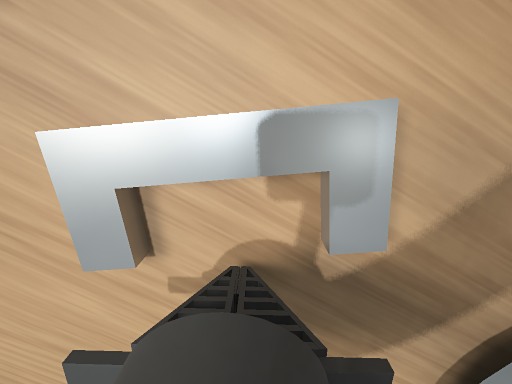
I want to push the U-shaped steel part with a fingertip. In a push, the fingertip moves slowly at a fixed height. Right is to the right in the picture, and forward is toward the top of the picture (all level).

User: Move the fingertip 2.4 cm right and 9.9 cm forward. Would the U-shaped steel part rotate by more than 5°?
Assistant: Yes

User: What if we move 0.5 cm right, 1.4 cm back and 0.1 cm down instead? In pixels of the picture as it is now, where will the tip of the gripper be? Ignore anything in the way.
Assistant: (249, 295)

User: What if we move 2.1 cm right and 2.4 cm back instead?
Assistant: (275, 309)
